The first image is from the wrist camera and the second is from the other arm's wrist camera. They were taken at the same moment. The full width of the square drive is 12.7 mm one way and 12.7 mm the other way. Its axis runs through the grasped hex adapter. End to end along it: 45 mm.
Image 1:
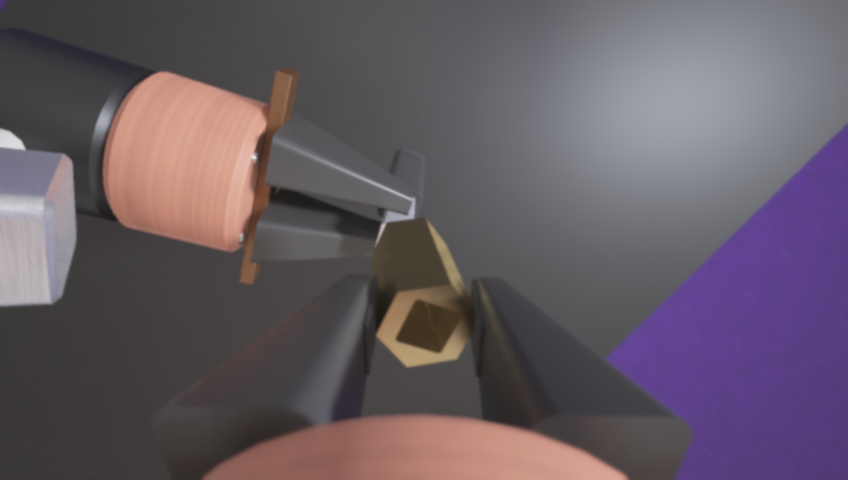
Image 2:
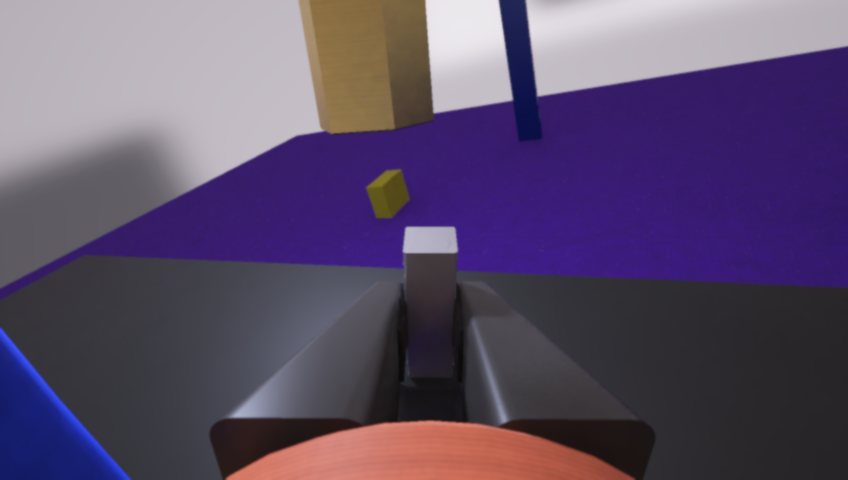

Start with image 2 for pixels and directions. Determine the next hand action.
Swing the grasped hex adapter's back end 4° right and 8° to the near side, pivoting on its leading end. Roll it 6° counterclockwise, as seen from its back end. Move the grasped hex adapter 0.0116 m right and 0.0052 m to the near side. Then slide it straight on.
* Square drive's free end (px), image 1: [393, 241]
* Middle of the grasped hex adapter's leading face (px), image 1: [409, 249]
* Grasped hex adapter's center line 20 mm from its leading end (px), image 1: [416, 277]
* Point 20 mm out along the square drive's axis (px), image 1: [388, 264]
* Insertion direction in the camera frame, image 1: [0.01, -0.43, 0.90]
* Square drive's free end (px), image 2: [430, 239]
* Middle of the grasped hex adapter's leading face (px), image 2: [376, 125]
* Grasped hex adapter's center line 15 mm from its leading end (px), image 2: [367, 51]
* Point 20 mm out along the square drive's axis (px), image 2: [430, 160]
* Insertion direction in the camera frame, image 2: [0.01, 0.86, 0.50]
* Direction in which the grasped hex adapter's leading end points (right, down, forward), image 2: [0.08, 0.92, 0.38]
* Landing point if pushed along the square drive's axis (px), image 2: [383, 230]
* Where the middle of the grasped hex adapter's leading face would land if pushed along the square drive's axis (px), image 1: [412, 219]
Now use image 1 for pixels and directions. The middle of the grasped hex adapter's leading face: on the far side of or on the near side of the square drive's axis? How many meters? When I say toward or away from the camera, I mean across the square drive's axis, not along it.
0.0110 m to the near side
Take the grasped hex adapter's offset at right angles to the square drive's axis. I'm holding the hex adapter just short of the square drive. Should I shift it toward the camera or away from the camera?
I should shift it away from the camera.
